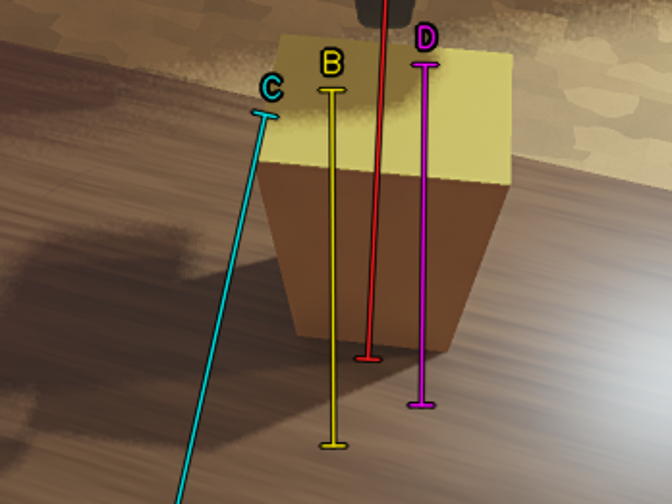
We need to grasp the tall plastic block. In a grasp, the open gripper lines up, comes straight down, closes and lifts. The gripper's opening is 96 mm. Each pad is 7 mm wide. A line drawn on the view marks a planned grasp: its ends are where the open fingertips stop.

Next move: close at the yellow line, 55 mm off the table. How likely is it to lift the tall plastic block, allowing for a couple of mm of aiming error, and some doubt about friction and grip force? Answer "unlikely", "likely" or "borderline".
likely
